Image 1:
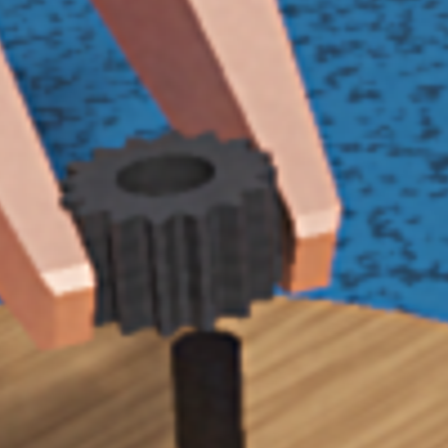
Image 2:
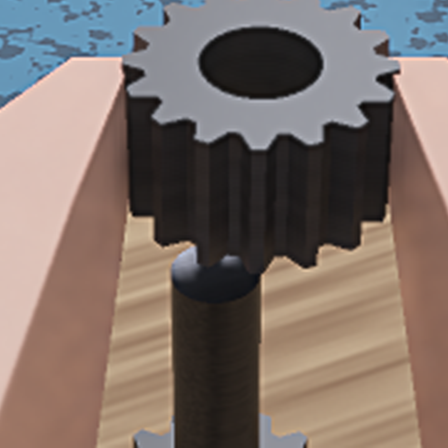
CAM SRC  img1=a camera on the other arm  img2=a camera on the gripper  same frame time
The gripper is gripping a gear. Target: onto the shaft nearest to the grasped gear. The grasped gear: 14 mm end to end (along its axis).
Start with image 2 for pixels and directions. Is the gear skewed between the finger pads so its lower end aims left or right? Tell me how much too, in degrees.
1° left
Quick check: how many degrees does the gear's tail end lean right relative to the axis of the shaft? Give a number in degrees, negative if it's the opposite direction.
+1
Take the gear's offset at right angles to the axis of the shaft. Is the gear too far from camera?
Yes
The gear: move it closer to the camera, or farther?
Closer
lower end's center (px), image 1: (173, 286)
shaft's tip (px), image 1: (205, 345)
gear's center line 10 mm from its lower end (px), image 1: (167, 208)
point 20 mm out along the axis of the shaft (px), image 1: (197, 193)
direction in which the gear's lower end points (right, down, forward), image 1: [0.13, 0.79, 0.60]
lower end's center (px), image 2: (258, 182)
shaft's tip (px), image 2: (215, 272)
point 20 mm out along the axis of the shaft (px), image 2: (214, 104)
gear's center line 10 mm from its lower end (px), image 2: (260, 98)
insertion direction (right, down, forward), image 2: [0.00, 0.88, 0.47]
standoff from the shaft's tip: 9.7 mm
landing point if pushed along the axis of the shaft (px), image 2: (258, 261)
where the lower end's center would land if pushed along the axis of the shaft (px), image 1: (178, 358)
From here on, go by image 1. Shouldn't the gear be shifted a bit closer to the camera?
No
